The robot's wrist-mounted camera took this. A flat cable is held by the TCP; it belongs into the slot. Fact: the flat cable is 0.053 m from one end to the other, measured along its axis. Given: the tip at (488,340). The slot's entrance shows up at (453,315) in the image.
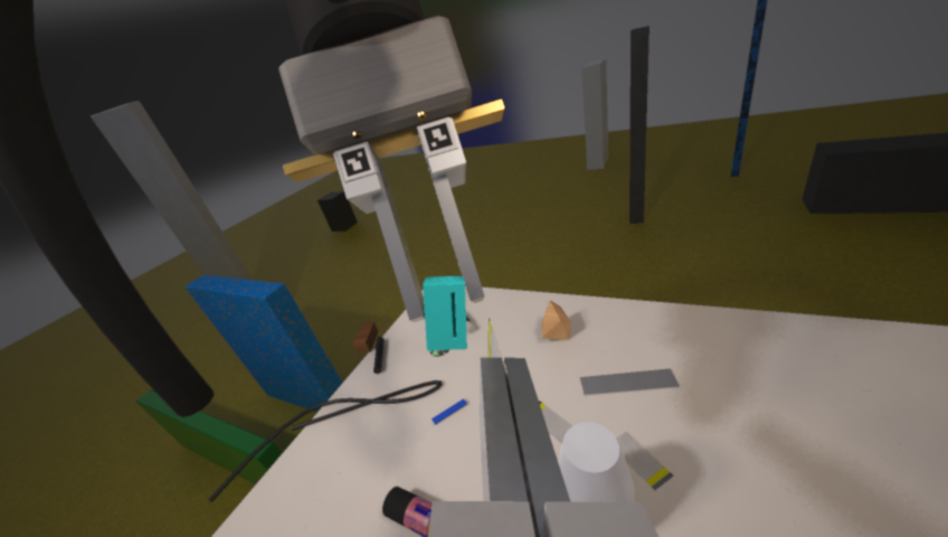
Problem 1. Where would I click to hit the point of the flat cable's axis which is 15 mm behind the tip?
(492,354)
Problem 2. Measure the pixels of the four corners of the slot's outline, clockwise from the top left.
(451,292), (454,292), (456,338), (453,338)
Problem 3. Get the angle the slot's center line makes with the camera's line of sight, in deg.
20°
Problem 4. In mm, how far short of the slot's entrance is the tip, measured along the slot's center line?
11.8 mm
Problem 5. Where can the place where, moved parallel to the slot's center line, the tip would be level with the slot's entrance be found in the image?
(486,331)
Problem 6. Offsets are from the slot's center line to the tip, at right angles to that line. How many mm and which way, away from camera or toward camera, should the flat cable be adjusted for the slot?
9.7 mm toward the camera.
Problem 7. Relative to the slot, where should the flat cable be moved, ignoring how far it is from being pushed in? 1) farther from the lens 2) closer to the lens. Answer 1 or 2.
2
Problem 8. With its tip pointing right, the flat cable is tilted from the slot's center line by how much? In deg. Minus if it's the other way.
-2
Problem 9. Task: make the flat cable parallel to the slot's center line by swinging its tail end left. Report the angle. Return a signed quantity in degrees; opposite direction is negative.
2
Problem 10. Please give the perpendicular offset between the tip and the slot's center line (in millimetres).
18.8 mm
